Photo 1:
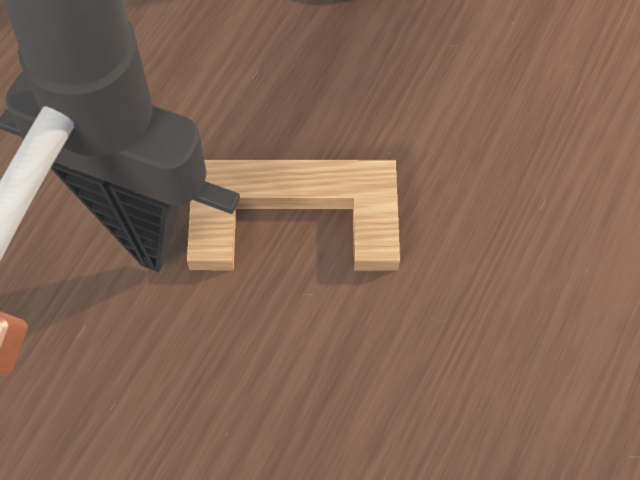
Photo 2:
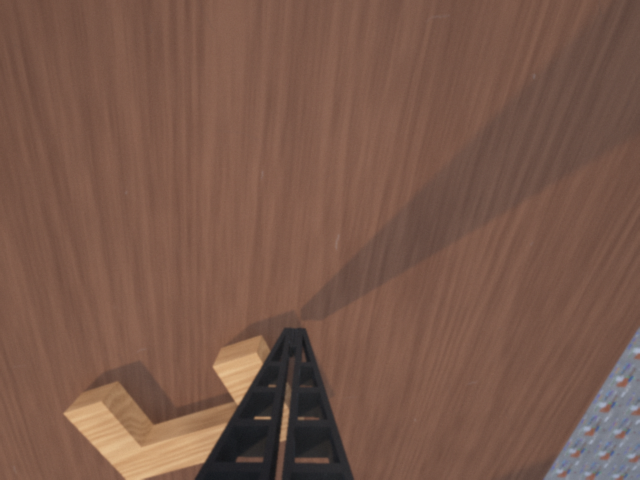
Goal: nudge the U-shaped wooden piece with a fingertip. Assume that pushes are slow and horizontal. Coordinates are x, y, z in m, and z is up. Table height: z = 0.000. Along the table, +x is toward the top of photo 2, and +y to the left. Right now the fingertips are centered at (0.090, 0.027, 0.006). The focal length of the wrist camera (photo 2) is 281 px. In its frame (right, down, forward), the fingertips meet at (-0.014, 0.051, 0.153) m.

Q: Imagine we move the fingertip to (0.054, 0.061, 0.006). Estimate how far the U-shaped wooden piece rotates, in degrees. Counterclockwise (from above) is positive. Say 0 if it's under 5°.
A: 0
